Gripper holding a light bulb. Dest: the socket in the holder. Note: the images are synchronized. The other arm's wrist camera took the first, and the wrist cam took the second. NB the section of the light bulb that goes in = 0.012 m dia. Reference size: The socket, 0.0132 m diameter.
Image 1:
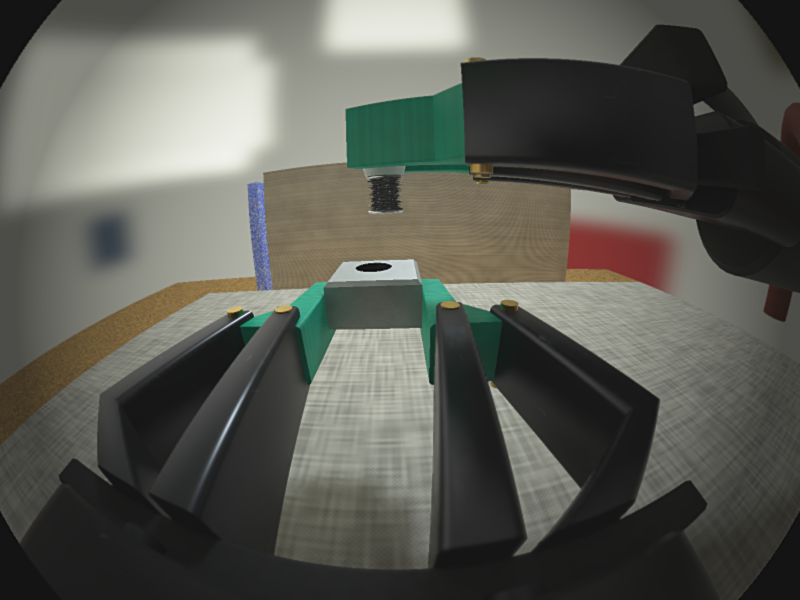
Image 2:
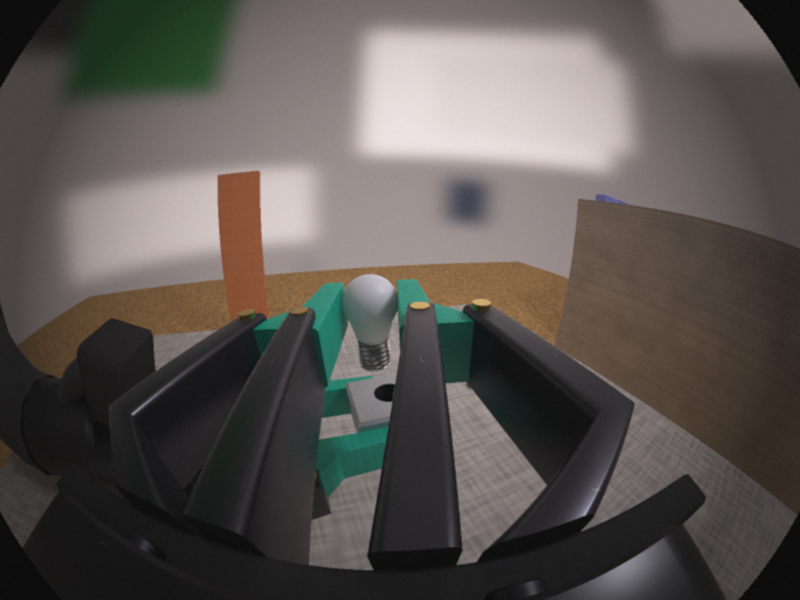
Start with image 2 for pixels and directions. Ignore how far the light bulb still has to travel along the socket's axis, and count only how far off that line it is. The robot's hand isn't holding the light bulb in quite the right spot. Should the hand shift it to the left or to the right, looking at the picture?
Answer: It should shift it to the right.
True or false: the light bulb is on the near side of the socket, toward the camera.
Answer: True
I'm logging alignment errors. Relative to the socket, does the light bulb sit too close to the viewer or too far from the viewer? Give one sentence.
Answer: It sits too close to the viewer.
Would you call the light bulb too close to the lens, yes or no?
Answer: Yes
